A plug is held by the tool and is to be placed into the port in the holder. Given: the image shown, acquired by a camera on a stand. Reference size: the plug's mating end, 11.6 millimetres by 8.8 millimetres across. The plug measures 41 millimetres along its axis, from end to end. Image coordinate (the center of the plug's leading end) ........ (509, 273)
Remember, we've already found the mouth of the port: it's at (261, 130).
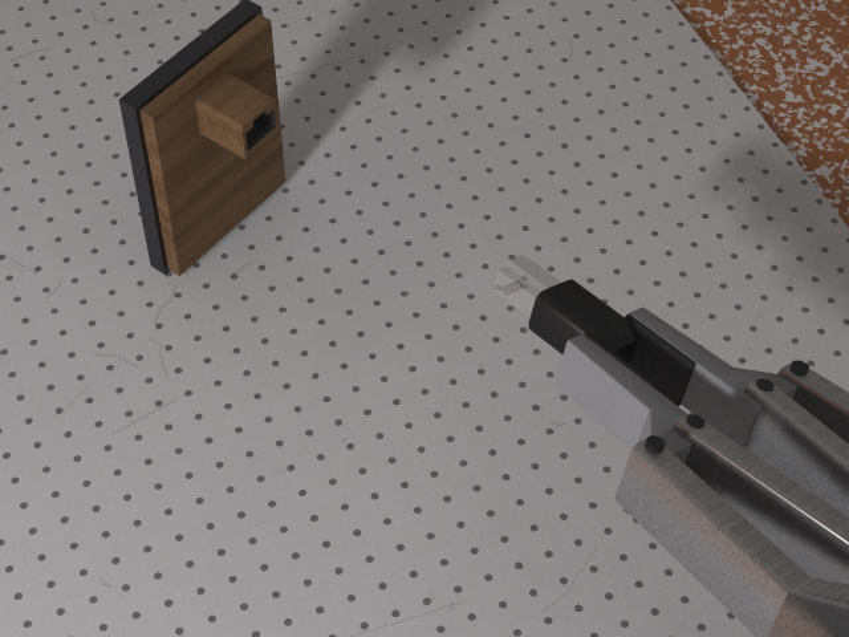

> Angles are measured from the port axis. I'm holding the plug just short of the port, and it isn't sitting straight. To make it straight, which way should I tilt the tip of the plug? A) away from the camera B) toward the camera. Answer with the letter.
B
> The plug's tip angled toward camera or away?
away
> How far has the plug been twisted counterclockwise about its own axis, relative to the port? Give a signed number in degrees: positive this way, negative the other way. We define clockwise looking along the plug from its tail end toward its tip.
-19
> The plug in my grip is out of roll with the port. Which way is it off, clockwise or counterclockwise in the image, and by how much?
Clockwise, by 19°.
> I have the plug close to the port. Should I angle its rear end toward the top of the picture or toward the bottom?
Top
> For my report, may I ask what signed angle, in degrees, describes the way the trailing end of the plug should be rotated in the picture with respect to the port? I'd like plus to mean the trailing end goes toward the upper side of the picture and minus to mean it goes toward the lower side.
+6°
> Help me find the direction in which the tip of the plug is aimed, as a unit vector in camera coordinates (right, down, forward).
[-0.67, -0.54, 0.51]
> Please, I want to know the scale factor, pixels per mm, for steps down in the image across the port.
3.5
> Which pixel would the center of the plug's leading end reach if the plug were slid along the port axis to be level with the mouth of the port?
(262, 128)
